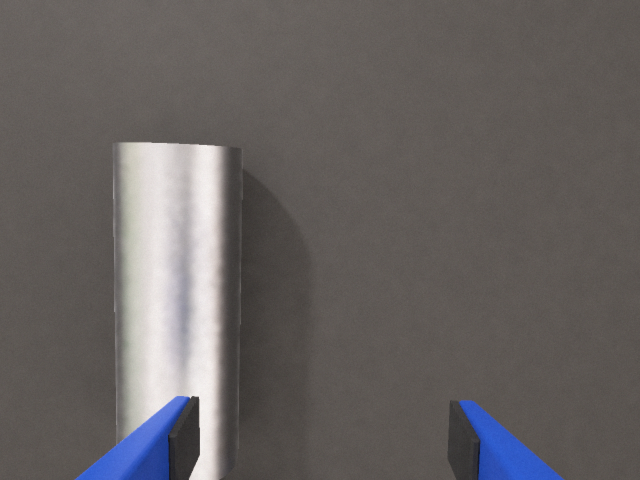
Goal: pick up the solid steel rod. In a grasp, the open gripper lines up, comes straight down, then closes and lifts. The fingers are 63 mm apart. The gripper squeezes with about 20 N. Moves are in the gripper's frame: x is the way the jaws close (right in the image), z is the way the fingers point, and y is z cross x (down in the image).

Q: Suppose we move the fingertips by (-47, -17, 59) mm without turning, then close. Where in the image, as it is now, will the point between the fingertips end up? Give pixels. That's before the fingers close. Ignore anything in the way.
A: (194, 303)

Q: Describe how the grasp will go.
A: It's held firmly, and lifts cleanly.

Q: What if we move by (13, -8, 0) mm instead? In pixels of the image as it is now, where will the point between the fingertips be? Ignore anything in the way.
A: (376, 397)

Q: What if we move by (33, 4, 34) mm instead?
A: (427, 389)

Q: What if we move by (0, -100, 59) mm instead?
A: (328, 66)

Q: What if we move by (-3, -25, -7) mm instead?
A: (313, 337)

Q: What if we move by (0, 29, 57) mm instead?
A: (323, 430)
